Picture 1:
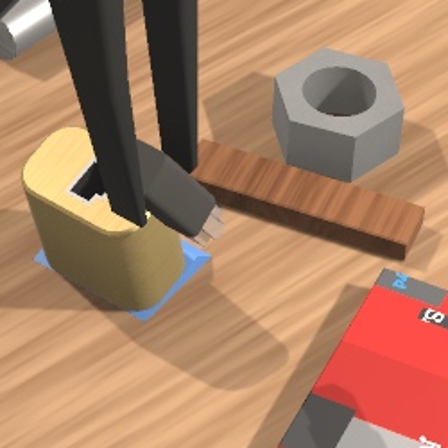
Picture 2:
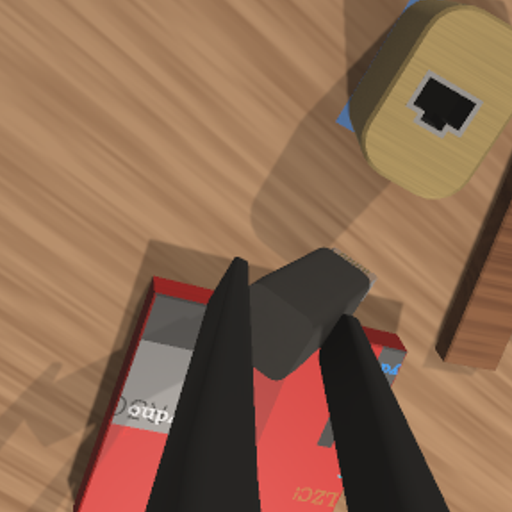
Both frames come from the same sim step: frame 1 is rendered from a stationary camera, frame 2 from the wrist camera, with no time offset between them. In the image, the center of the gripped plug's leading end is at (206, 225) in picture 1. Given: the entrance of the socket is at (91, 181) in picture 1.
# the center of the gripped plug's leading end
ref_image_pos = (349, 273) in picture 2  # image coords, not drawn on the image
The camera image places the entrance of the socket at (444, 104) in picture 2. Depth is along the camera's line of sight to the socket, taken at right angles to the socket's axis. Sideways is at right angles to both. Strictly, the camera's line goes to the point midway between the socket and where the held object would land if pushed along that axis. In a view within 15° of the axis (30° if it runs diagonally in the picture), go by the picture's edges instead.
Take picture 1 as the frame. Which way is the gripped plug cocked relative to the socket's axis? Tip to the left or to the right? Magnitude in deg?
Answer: Right, 15.5°
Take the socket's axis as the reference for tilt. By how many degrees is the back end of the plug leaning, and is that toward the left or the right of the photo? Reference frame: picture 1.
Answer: 15.5°, toward the left.
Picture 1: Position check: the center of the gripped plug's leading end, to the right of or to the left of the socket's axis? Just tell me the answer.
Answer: Right
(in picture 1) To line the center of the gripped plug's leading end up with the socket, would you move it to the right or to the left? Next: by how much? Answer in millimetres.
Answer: Left, 29 mm
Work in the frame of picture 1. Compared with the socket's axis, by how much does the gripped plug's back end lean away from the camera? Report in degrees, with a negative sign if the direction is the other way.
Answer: -14.1
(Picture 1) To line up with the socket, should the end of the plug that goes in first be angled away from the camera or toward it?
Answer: toward
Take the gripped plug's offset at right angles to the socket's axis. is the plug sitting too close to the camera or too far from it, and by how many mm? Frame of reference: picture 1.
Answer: too close to the camera, 31 mm
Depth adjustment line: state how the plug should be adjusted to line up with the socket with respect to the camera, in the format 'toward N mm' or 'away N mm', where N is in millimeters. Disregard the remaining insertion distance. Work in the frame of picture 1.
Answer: away 31 mm
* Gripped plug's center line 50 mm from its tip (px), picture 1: (145, 173)
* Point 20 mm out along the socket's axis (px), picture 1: (80, 141)
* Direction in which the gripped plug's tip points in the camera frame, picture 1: [0.26, 0.18, 0.95]
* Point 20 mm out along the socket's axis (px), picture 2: (462, 120)
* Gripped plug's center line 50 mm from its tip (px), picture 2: (278, 323)
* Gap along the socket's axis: 10 mm
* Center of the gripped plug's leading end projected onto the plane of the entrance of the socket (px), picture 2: (346, 257)
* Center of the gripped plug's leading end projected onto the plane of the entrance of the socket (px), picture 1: (209, 244)
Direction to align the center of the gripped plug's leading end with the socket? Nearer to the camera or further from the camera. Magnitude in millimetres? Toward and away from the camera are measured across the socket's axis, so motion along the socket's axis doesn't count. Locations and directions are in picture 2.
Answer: Nearer, 24 mm
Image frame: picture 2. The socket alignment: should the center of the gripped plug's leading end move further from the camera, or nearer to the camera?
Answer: Nearer
